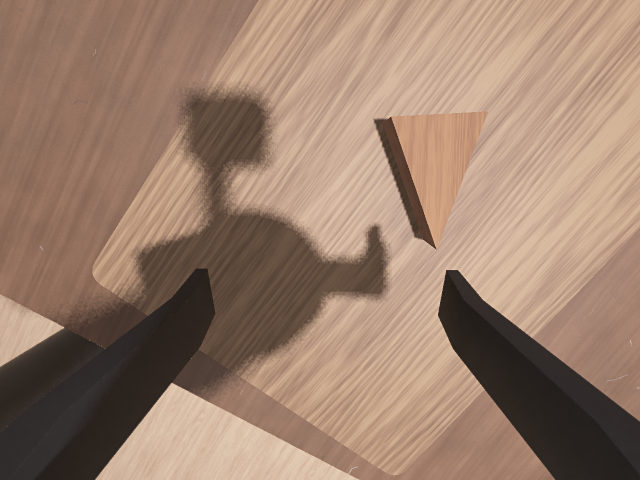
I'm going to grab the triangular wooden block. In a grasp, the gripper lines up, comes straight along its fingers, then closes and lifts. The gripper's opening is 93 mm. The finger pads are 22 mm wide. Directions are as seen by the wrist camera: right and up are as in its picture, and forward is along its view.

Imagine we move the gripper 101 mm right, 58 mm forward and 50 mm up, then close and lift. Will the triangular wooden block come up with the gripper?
No

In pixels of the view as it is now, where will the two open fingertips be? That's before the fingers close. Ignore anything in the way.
(418, 189) and (582, 190)

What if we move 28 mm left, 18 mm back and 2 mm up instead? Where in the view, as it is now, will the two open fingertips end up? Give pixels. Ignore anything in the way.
(115, 295) and (379, 296)

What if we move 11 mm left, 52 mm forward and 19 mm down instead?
(221, 311) and (389, 312)

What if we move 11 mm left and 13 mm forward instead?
(196, 288) and (406, 289)

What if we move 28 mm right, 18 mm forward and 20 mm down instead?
(284, 330) and (489, 331)
